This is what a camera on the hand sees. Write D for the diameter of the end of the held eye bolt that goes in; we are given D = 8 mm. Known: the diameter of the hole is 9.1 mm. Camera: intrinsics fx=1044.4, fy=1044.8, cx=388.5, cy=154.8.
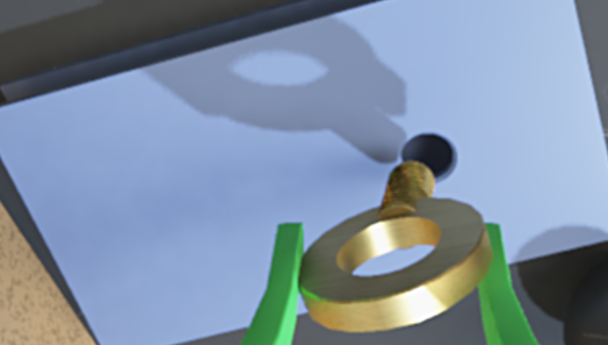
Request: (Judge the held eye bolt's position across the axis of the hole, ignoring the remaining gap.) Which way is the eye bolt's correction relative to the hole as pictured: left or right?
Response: Right
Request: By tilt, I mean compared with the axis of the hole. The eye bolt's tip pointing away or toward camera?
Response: away
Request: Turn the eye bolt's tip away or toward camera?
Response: toward
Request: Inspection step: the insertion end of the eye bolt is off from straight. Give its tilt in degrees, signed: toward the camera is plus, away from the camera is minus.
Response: -3°
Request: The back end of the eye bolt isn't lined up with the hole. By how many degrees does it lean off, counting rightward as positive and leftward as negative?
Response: -7°
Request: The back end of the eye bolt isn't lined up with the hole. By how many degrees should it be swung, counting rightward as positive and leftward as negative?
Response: +7°
